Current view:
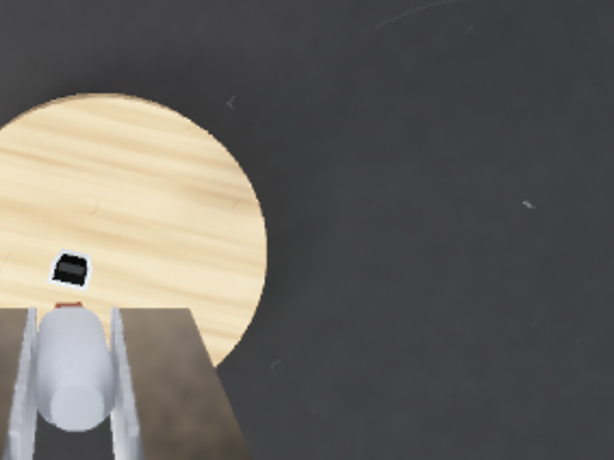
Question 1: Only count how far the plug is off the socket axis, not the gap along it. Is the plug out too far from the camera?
Yes

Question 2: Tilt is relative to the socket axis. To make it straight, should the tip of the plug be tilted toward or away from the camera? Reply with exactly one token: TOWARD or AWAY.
TOWARD

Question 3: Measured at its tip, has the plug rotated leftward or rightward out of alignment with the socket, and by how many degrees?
Leftward, 2°

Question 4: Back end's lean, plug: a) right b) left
a

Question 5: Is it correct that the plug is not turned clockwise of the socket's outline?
Yes
